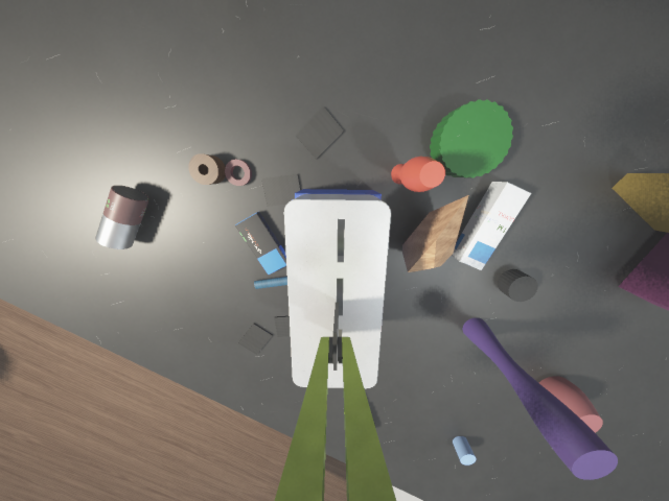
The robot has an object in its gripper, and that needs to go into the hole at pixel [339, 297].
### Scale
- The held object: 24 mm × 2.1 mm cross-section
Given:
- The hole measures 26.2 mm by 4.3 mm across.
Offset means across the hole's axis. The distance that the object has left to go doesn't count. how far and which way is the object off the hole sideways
1.6 mm left
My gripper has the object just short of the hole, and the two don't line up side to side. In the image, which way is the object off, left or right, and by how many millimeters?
Left, 1.6 mm
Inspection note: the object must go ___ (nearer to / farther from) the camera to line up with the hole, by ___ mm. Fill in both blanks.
Nearer to, 14.4 mm
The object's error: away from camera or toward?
Away from the camera.
